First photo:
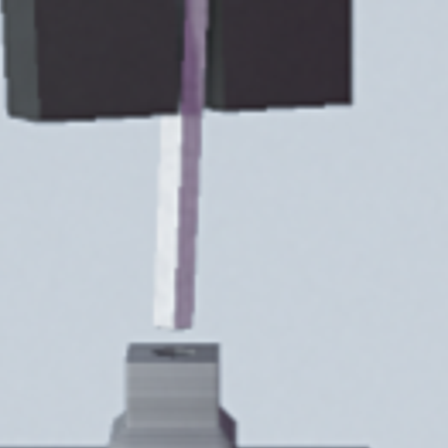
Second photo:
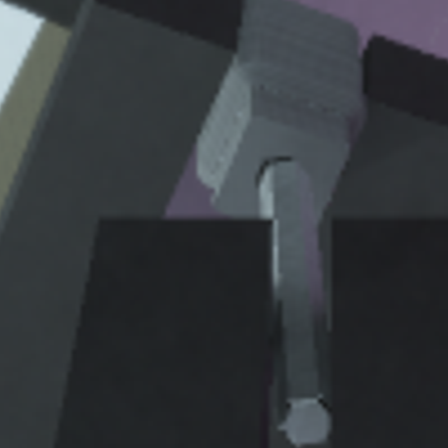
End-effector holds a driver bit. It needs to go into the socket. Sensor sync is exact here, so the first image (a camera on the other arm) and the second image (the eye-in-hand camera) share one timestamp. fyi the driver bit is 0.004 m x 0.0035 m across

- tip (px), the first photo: (173, 327)
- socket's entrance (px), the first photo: (173, 352)
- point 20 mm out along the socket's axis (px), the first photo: (172, 125)
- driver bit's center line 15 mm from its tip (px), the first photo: (180, 158)
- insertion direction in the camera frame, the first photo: [0.00, 0.97, 0.26]
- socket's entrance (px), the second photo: (280, 179)
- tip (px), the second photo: (285, 180)
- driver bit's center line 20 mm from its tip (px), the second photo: (297, 307)
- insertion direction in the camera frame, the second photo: [-0.01, -0.46, 0.89]
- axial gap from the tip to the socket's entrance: 2.1 mm
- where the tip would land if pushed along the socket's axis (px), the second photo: (285, 168)
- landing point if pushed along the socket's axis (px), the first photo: (173, 350)
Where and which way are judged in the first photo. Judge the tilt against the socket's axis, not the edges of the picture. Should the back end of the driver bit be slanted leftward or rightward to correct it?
It should be slanted leftward.
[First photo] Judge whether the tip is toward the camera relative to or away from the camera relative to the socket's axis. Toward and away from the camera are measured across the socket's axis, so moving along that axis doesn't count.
away
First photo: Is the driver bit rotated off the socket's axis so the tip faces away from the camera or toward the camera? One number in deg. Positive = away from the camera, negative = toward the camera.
0
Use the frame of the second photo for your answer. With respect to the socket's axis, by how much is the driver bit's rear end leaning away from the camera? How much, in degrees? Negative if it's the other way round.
1
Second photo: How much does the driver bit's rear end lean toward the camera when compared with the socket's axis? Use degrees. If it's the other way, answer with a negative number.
-1
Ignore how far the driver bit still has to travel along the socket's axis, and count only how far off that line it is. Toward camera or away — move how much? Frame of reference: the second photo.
0.9 mm away from the camera.
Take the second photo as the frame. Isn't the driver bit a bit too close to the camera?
Yes
